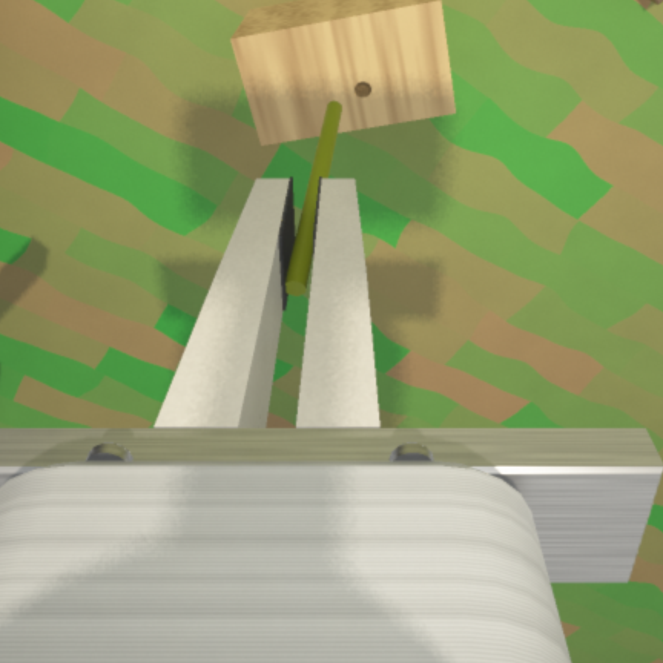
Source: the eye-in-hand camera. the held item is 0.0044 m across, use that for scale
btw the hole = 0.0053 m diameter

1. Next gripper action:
Swing the held item's tail end 4° to the right and 11° nearer to the camera, pivoting on its tip. Move the held item 8.0 mm to the right and 3.2 mm further from the camera. Then slide it straight in.
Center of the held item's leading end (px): [334, 107]
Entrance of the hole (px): [363, 90]
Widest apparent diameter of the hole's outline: 17 px
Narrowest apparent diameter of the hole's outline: 16 px
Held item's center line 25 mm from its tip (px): [322, 164]
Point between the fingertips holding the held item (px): [307, 210]
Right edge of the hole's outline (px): [371, 90]
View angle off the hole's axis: 22°
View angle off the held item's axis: 35°
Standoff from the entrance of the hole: 22.1 mm
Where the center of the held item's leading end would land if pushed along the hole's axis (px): [337, 78]
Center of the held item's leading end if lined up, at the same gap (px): [362, 119]
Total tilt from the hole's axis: 12°
